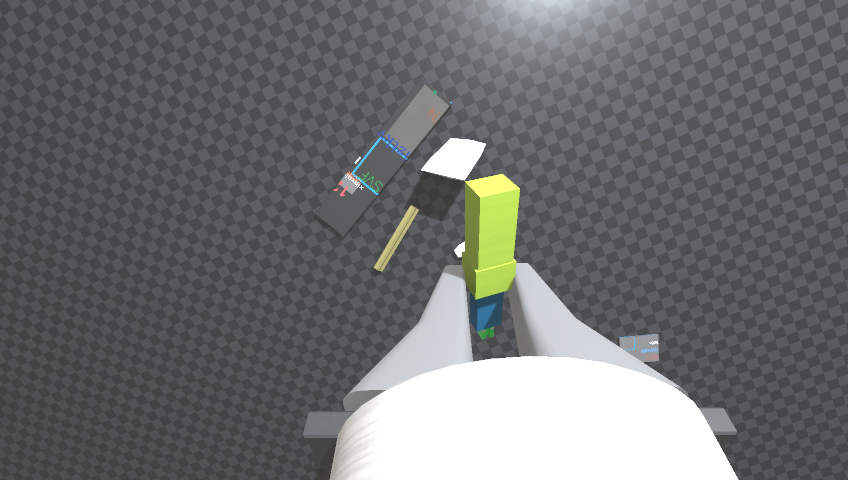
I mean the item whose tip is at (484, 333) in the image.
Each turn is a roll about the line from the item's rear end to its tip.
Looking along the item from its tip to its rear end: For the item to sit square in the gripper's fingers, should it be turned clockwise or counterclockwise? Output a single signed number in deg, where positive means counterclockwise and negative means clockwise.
20
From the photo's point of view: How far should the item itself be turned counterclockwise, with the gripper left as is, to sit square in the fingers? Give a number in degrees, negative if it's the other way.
-20
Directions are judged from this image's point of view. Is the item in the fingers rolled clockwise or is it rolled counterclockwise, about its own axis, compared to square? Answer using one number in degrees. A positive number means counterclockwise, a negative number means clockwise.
20
